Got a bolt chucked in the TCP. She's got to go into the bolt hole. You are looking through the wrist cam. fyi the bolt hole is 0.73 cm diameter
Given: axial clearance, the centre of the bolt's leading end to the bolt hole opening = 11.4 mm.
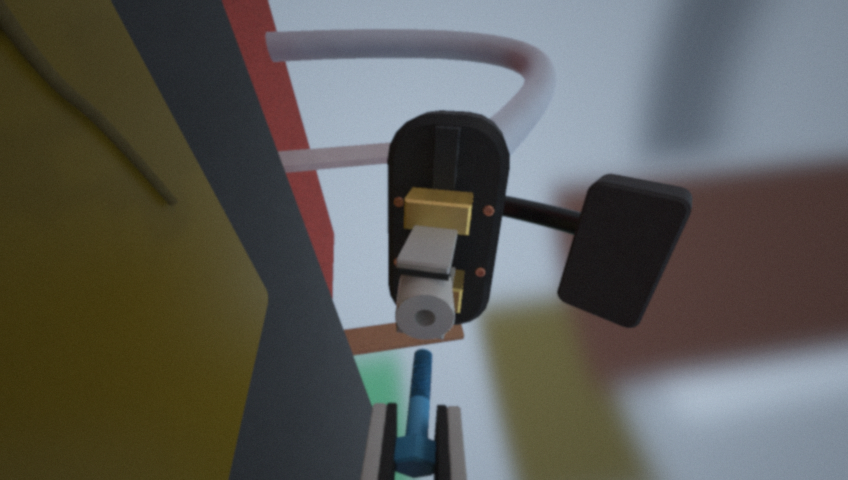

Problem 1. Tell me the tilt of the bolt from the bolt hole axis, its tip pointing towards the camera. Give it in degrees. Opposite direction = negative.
6
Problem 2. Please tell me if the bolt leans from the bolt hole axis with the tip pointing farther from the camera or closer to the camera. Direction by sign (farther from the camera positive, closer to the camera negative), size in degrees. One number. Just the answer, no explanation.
-6
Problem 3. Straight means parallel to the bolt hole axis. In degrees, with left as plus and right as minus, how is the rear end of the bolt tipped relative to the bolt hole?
+3°
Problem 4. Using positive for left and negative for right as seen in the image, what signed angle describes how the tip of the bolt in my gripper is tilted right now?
-3°
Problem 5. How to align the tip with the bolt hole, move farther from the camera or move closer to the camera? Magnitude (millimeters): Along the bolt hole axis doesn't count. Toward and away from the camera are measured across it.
Closer, 4.6 mm
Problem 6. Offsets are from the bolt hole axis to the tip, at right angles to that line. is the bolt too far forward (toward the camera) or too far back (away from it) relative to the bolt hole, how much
too far back, 4.6 mm
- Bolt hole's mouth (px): (424, 318)
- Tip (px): (423, 354)
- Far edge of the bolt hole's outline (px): (424, 326)
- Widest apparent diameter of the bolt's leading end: 19 px
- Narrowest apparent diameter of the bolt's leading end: 12 px
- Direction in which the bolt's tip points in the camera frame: [0.07, -0.55, 0.83]
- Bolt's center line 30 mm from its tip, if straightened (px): (421, 454)
